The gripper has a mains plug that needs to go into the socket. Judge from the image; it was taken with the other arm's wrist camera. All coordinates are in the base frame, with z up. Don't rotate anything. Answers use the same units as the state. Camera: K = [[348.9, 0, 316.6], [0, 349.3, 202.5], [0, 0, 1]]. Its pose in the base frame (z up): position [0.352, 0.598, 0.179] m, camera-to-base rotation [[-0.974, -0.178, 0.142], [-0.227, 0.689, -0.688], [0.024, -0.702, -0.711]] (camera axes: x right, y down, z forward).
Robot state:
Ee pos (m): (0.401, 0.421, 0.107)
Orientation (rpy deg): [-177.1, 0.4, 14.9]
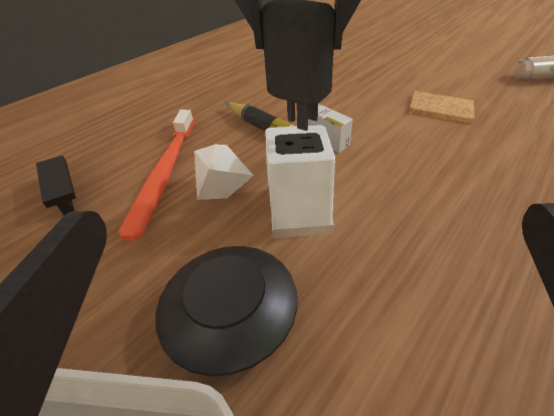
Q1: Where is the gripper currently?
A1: (0.401, 0.421, 0.107)
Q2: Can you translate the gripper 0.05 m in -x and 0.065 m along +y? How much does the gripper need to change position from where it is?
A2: (-0.050, 0.065, 0.000)
